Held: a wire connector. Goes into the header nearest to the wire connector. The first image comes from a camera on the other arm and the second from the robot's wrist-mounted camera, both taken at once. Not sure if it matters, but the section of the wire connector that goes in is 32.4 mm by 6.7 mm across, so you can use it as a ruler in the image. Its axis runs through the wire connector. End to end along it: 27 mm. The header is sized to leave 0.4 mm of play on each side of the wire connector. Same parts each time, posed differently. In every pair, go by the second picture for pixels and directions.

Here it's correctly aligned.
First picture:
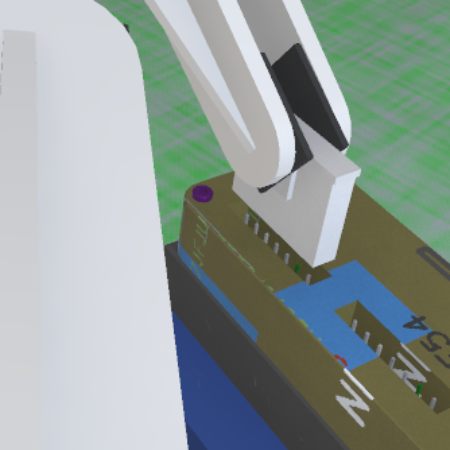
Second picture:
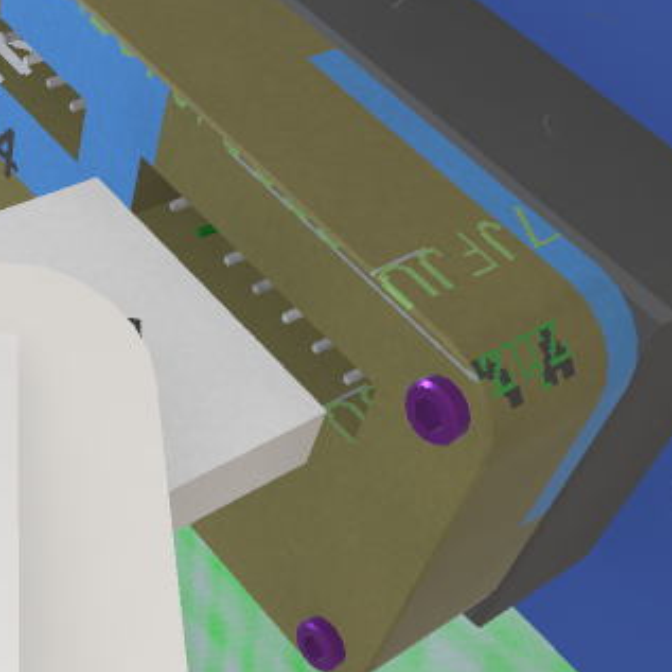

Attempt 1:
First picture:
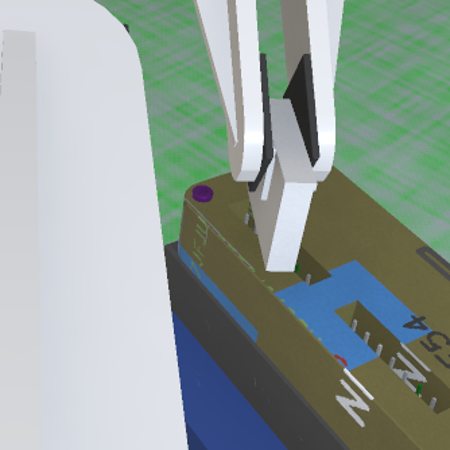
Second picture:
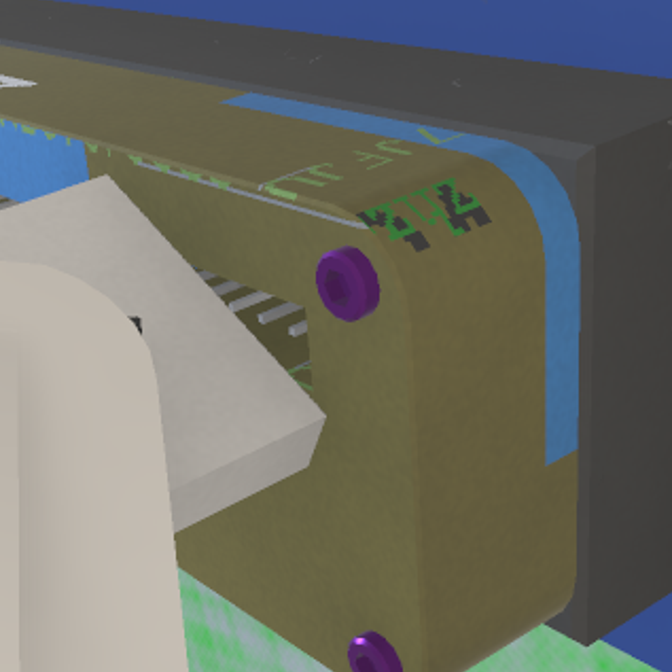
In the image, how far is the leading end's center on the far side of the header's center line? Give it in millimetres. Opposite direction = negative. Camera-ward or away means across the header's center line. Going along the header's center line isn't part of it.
-3.5

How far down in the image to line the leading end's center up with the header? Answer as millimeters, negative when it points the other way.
-1.5

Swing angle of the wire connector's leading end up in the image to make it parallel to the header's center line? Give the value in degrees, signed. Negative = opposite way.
-0.6

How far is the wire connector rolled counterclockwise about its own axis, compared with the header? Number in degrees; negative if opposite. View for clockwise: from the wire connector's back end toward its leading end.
-28.1
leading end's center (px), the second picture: (205, 313)
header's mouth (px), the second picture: (190, 301)
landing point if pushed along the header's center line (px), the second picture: (214, 309)
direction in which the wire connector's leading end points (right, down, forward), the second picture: [0.81, -0.37, 0.45]

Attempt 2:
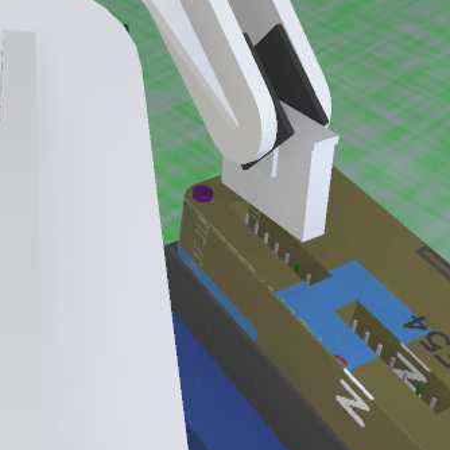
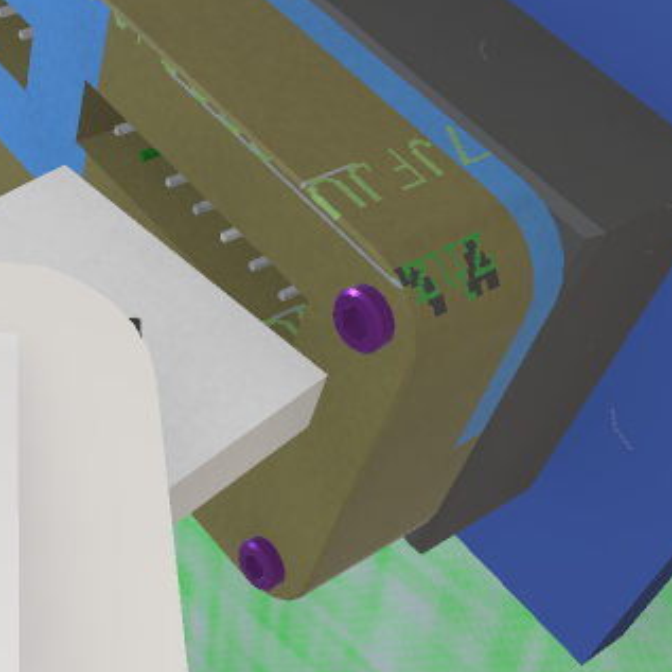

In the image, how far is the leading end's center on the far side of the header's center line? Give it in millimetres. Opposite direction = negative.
-2.6

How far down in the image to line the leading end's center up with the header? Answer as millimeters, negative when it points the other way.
-6.4

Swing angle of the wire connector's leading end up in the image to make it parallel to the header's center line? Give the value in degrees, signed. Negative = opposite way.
-6.7

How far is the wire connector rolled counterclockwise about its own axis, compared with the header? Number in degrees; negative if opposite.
0.6
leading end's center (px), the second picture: (185, 290)
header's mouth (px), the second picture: (182, 214)
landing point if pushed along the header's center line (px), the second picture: (222, 274)
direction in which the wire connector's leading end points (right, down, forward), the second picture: [0.69, -0.47, 0.54]

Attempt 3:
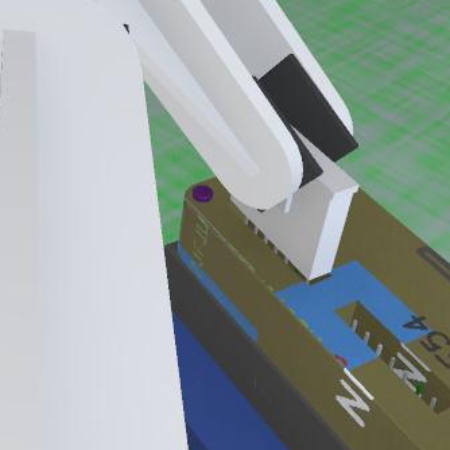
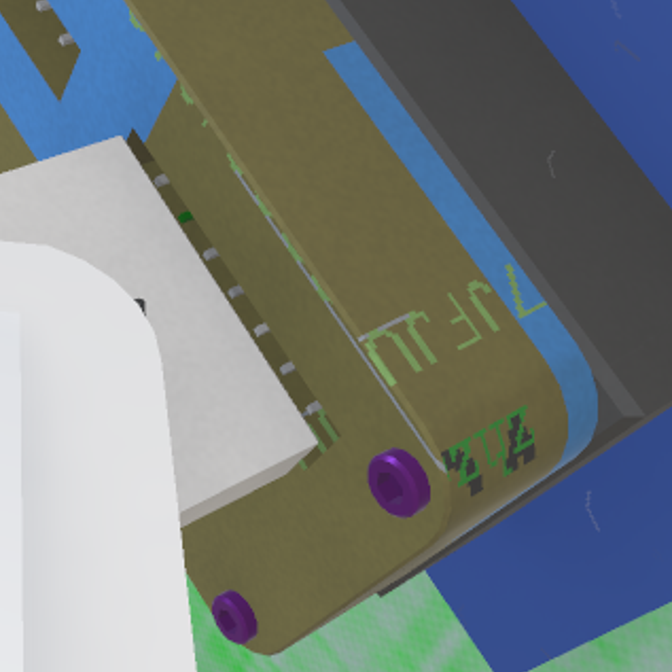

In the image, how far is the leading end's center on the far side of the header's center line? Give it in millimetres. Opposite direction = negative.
-0.2

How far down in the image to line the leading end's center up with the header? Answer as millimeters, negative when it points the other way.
0.1

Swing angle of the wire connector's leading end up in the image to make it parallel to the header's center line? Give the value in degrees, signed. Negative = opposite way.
0.9

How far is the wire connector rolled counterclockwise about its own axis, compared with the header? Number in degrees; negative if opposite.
-0.3
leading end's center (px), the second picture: (205, 302)
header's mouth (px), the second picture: (218, 299)
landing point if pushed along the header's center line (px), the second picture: (219, 297)
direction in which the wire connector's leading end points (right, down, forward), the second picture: [0.80, -0.37, 0.48]
